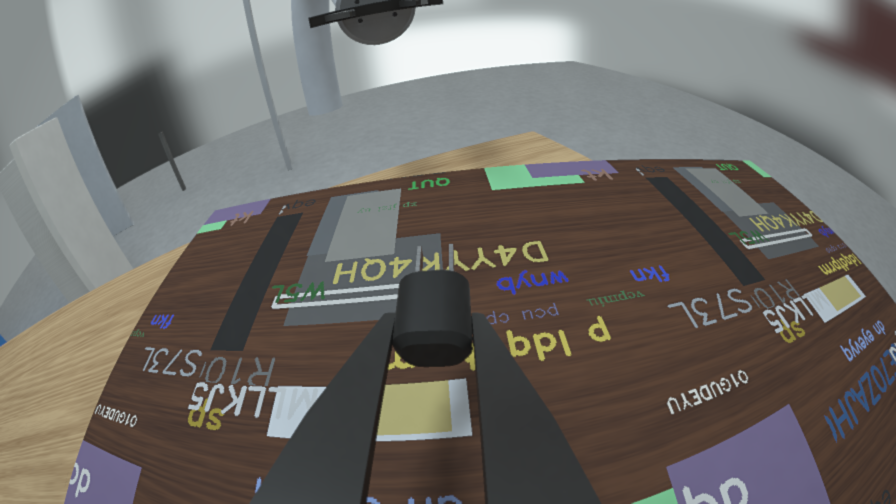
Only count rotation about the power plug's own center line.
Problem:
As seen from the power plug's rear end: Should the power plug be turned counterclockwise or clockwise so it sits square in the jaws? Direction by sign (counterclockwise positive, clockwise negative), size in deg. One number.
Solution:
-5

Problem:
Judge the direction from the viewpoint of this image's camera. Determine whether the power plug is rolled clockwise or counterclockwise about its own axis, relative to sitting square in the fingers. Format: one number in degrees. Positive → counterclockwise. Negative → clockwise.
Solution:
+5

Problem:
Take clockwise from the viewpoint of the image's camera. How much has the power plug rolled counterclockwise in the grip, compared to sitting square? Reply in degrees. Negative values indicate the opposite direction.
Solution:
+5
